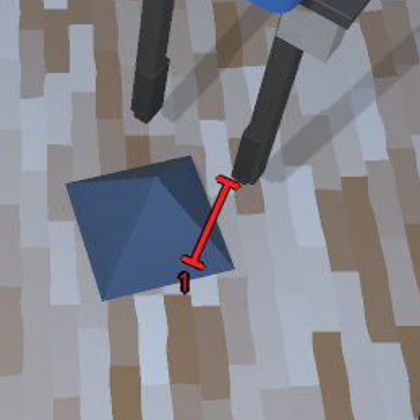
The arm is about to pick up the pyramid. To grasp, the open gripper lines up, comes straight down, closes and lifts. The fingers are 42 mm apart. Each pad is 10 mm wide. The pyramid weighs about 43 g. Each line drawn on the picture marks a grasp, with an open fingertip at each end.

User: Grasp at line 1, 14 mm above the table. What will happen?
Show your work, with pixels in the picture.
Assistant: Open fingertips: (192, 262) and (228, 182)
Way in: clear.
The fingers overlap it by 7 mm from their tips.
They meet a corner or a slope.
That's too steep for friction to hold.
Answer: It slips out of the fingers as they lift.
